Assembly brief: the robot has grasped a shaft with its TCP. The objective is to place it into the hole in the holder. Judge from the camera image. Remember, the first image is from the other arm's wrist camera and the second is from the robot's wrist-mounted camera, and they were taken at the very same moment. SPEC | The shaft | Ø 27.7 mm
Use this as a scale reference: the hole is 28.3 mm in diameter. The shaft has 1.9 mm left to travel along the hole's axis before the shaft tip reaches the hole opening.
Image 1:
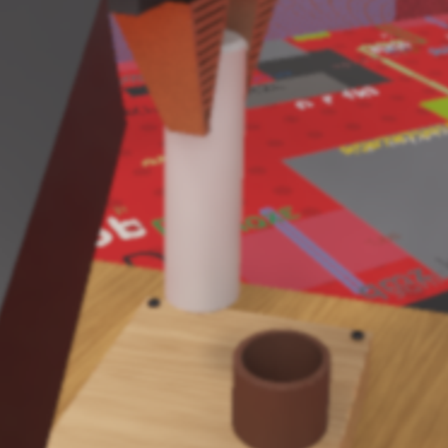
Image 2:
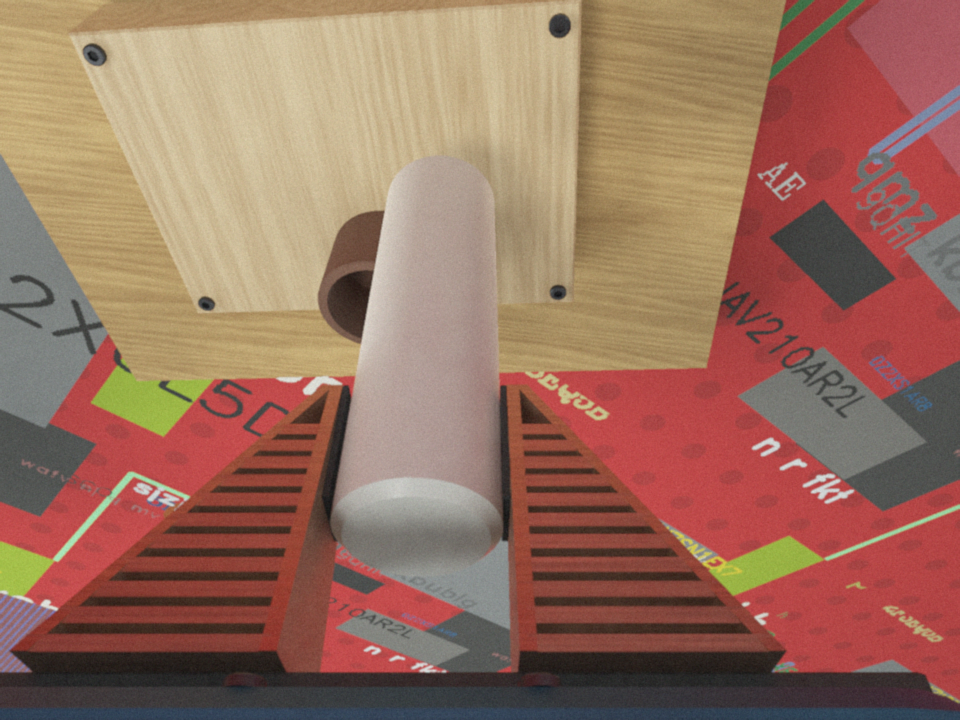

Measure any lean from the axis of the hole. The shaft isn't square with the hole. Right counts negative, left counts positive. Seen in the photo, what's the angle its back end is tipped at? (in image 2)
-2°
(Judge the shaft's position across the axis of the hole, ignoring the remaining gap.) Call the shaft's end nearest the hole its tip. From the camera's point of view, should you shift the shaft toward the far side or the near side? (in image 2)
The far side
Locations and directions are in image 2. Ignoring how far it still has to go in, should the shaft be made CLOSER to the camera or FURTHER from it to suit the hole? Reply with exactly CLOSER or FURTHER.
FURTHER
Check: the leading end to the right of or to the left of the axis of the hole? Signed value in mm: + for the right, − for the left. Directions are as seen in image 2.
12.8
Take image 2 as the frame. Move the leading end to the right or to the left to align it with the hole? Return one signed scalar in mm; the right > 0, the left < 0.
-12.8
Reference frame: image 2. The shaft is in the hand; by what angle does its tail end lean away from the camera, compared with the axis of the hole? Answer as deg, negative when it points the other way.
-1
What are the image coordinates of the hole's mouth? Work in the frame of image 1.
(282, 356)
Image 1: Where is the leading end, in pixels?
(202, 296)
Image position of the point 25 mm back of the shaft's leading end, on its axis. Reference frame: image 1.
(203, 236)
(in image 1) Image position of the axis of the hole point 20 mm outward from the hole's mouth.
(283, 306)
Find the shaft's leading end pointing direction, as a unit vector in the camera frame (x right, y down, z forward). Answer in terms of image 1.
[-0.05, 0.95, 0.31]
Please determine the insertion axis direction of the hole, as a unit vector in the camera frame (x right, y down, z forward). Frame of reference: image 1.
[-0.04, 0.94, 0.34]
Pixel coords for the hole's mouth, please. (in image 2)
(373, 307)
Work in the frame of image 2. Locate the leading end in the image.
(441, 200)
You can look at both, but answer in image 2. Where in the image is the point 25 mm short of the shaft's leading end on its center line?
(437, 256)
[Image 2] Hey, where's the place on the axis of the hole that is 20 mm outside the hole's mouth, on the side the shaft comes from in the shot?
(363, 353)
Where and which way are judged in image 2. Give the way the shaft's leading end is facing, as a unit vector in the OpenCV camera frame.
[0.00, -0.70, 0.71]
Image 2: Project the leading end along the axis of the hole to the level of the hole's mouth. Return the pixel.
(442, 196)
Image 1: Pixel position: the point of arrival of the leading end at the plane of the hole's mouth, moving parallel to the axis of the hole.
(202, 301)
